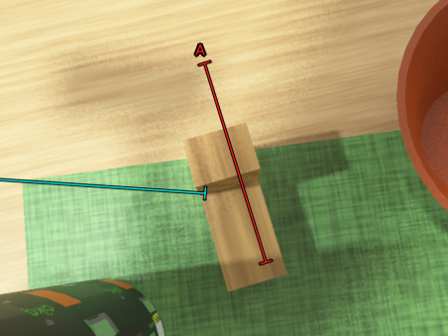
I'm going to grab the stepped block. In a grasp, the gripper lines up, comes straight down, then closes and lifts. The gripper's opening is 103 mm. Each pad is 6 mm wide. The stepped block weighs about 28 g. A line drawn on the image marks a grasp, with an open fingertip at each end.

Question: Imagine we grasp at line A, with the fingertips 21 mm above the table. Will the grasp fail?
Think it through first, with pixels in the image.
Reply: Open fingertips: [204, 63] and [265, 262]
Way in: clear.
The fingers overlap it by 16 mm from their tips.
Width at the pads: 21 mm
Once gripped, the pads press on it head-on.
Weight: about 28 g
Center of mass: [232, 198], 18 mm horizontally from the middle of where it's gripped
The pads can hold that.
Answer: No.
